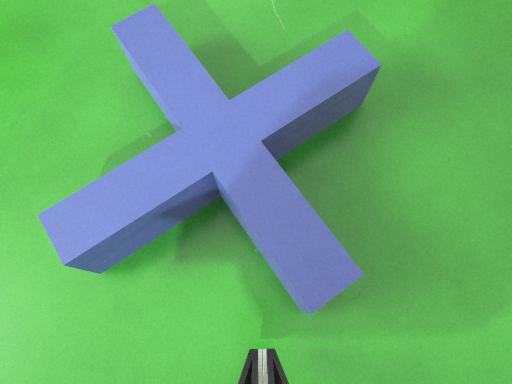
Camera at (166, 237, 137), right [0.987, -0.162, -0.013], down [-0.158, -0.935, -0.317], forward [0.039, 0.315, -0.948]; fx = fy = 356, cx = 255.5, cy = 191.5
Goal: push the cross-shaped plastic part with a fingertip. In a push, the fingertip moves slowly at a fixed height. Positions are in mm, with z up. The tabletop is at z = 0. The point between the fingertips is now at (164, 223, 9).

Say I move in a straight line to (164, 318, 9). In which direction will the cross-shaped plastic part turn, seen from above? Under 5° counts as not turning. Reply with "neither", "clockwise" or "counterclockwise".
neither
